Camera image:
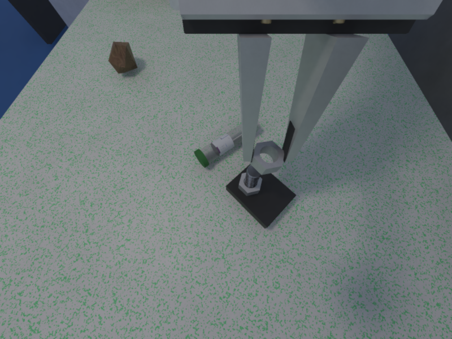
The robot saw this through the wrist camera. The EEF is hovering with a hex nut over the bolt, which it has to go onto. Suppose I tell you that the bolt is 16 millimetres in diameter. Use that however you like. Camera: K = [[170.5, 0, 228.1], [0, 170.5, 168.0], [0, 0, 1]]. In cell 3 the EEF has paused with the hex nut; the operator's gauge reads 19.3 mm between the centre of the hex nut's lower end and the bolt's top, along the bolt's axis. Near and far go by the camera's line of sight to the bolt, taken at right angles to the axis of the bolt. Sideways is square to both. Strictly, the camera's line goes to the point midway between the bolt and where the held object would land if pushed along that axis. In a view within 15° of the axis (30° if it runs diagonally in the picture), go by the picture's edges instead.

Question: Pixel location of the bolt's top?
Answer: [254, 170]
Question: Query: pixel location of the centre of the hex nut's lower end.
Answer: [264, 161]
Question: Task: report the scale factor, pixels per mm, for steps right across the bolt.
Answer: 1.0
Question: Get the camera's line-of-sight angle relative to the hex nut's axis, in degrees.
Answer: 32
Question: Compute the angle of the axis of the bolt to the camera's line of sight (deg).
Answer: 25
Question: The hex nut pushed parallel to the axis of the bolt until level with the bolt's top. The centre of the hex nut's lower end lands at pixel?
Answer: [260, 169]
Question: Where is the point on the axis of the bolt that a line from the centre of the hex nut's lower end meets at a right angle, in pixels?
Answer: [257, 162]
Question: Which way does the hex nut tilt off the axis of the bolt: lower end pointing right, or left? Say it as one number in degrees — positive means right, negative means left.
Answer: -6
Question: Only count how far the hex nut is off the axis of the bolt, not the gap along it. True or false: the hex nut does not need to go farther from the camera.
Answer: True
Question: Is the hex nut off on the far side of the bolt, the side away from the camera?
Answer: Yes
